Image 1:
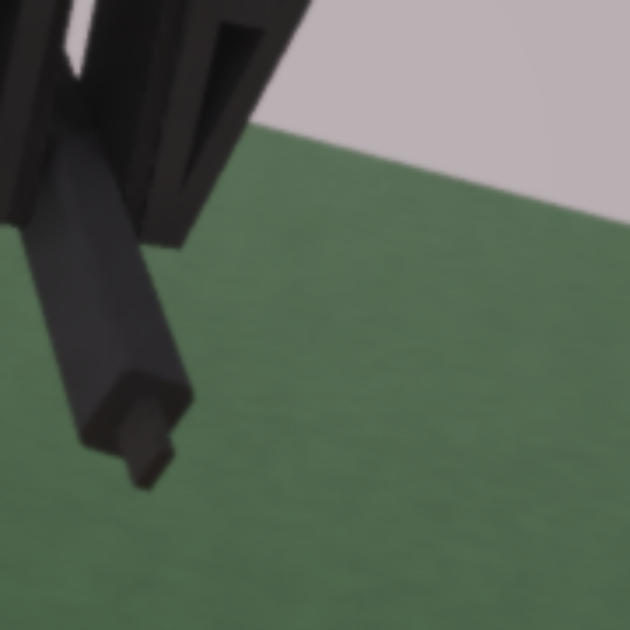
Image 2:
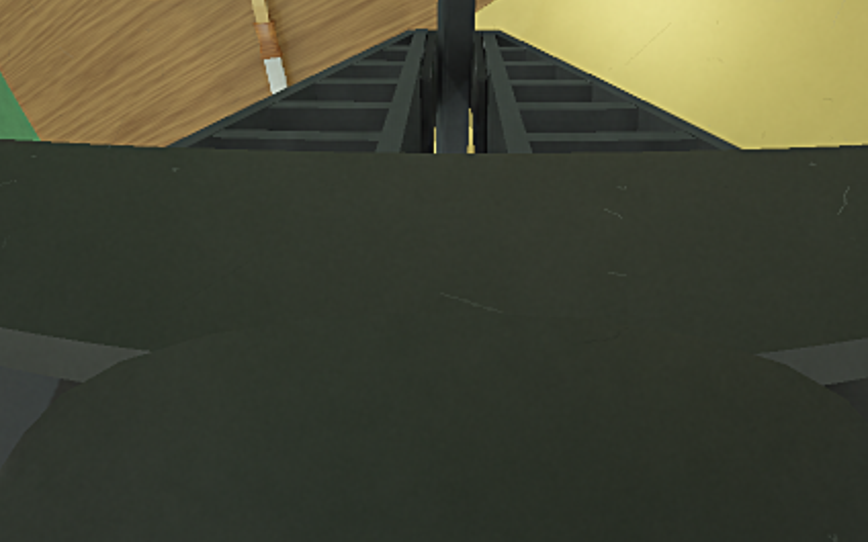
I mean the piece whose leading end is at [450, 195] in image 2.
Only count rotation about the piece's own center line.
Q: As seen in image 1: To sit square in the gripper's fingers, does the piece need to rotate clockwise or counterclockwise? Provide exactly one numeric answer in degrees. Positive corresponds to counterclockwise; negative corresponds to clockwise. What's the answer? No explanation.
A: +13
